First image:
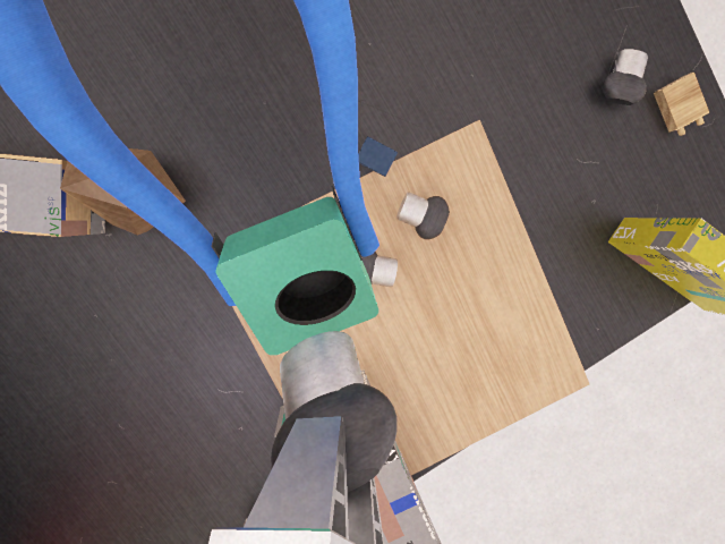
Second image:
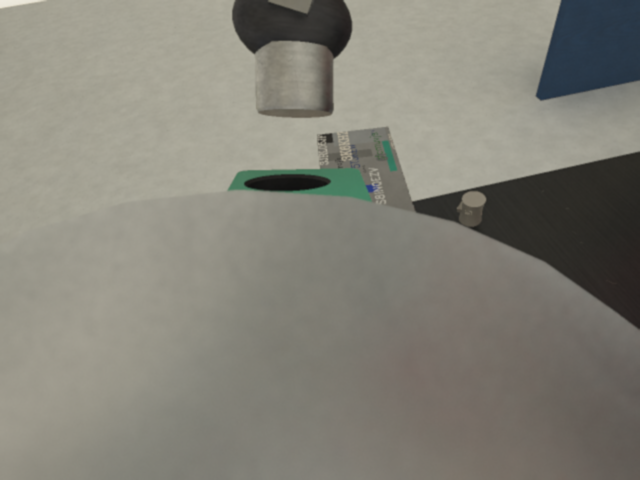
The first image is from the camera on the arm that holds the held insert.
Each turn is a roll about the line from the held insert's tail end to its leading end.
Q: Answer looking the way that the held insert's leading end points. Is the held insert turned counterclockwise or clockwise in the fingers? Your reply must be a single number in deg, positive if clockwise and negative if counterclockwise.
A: -16.2
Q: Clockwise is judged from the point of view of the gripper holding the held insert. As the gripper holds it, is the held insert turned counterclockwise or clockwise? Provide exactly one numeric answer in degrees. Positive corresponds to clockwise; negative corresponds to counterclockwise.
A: -16.2
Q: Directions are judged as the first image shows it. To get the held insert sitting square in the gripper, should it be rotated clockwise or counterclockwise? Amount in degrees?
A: clockwise, 16.2°
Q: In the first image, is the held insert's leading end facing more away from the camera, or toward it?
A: away
